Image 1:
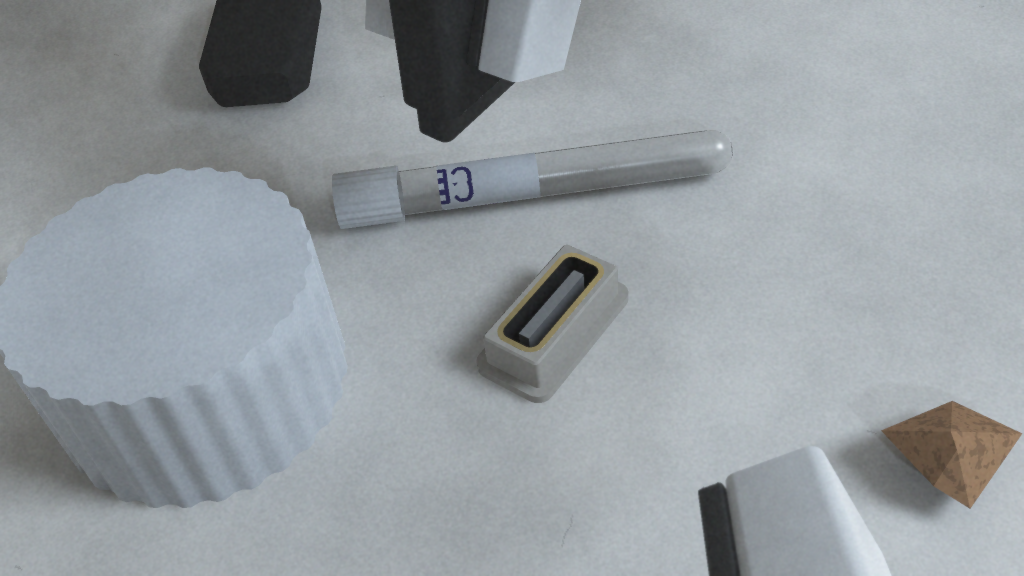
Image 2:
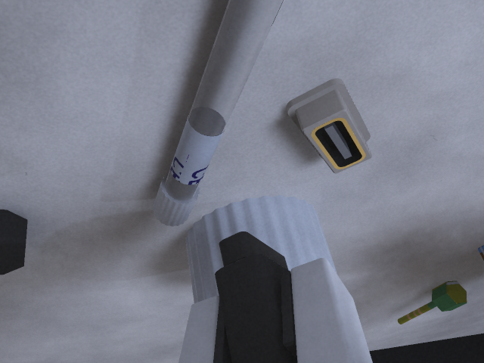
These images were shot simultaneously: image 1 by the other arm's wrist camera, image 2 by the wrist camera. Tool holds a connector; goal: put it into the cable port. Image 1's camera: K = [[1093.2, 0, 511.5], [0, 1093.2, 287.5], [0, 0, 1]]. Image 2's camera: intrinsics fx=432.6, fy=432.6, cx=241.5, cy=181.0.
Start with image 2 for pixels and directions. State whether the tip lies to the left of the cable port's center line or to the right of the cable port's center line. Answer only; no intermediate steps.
Left
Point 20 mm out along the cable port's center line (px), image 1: (545, 226)
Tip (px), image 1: (469, 104)
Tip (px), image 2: (253, 250)
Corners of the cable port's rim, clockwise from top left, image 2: (313, 131), (340, 118), (363, 157), (339, 168)
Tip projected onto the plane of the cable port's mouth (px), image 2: (234, 163)
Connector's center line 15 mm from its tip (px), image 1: (463, 38)
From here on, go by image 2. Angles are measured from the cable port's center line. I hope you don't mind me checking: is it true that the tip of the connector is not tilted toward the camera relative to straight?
Yes
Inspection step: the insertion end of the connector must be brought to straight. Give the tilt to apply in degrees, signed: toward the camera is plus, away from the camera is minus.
2°
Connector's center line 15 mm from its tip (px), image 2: (269, 309)
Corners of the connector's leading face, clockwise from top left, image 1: (415, 131), (489, 65), (521, 78), (447, 145)
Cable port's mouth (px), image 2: (339, 145)
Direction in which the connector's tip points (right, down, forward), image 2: [-0.22, -0.80, 0.55]
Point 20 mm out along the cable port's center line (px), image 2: (364, 206)
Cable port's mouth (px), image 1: (551, 300)
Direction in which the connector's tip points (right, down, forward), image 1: [0.04, 0.66, 0.75]
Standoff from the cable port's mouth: 26 mm
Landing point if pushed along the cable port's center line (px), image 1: (483, 204)
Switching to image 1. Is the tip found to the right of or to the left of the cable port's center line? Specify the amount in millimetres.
Left, 11 mm
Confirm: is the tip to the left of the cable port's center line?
Yes
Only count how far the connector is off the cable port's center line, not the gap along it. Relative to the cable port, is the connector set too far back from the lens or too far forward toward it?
Too far back from the lens, 28 mm.
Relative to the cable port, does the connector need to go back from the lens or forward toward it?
Forward toward the lens, 28 mm.
